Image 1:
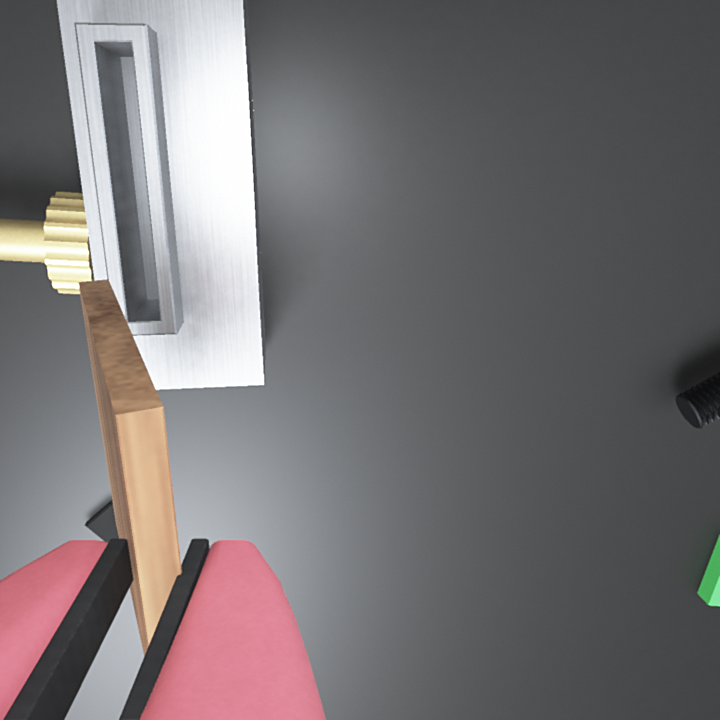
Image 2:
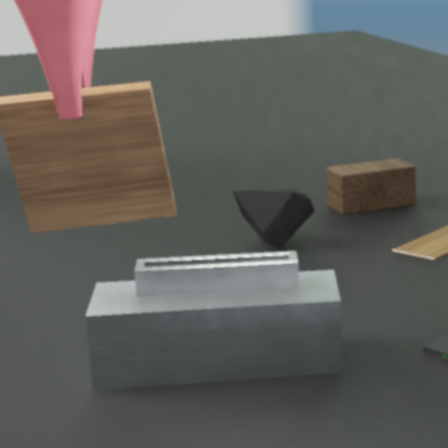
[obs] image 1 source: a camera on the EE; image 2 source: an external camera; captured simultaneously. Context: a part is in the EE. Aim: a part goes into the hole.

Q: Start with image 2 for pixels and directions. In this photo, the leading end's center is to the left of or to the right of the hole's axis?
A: left
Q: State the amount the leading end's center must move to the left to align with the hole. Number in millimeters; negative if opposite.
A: -39.4
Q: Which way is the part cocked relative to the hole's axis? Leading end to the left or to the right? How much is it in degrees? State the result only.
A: 6 deg right
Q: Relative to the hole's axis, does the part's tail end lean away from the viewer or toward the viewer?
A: toward
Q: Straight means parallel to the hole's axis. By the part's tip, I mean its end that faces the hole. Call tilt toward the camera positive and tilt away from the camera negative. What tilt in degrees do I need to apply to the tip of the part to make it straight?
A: +18°
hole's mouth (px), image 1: (129, 190)
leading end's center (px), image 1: (112, 410)
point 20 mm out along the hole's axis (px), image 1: (103, 198)
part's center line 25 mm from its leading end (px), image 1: (130, 476)
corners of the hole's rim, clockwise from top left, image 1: (93, 41), (131, 41), (160, 321), (127, 322)
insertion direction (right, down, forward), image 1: [-0.12, -0.31, 0.94]
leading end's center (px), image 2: (104, 220)
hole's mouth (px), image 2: (217, 260)
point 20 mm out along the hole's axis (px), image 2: (214, 209)
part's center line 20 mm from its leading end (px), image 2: (93, 175)
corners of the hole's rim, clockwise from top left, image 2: (144, 261), (288, 253), (289, 259), (143, 266)
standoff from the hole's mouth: 16.3 mm
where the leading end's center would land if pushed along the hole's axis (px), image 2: (108, 262)
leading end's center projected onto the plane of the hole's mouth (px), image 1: (130, 381)
